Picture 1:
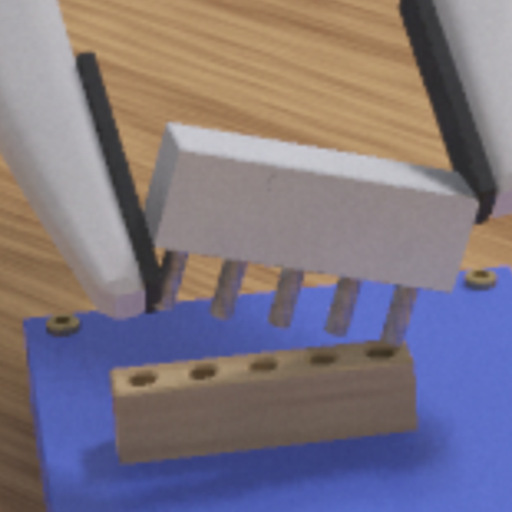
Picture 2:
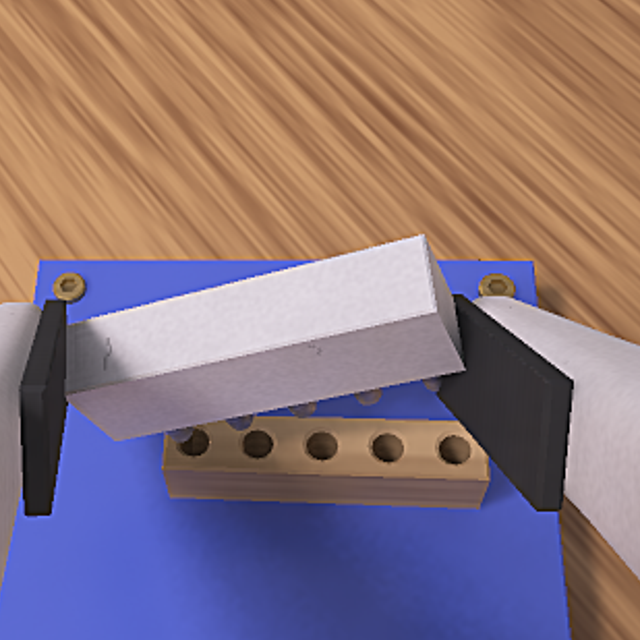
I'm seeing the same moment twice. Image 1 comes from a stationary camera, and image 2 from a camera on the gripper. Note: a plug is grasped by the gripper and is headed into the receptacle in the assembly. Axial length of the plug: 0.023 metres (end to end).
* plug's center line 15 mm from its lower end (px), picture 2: (260, 352)

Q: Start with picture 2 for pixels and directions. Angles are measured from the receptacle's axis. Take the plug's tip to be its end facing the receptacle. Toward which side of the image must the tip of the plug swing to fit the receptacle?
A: Left
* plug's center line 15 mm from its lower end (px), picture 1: (308, 219)

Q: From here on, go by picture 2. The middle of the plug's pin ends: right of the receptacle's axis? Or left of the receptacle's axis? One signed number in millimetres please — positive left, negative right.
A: 2

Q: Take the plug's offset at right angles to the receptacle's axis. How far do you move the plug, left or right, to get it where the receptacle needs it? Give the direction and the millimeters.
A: 2 mm right
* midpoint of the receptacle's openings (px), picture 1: (261, 364)
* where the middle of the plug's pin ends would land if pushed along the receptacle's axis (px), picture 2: (303, 428)

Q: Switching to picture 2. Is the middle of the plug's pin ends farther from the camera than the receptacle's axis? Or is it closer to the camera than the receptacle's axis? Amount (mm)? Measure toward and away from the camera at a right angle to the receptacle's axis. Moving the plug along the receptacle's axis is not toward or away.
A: 2 mm farther

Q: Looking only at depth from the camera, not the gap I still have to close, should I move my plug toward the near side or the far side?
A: Toward the near side.
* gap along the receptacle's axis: 7 mm
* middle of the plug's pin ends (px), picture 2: (303, 406)
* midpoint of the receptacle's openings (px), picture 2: (322, 444)

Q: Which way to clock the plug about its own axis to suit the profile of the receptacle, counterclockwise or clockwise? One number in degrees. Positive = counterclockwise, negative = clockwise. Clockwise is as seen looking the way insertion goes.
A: -5.5
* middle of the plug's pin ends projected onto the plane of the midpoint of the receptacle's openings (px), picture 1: (281, 369)
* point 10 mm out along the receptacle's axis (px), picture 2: (323, 410)
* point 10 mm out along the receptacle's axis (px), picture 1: (257, 295)
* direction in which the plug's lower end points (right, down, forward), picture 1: [-0.27, 0.91, 0.31]
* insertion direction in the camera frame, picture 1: [0.03, 0.92, 0.39]
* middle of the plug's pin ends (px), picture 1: (278, 323)
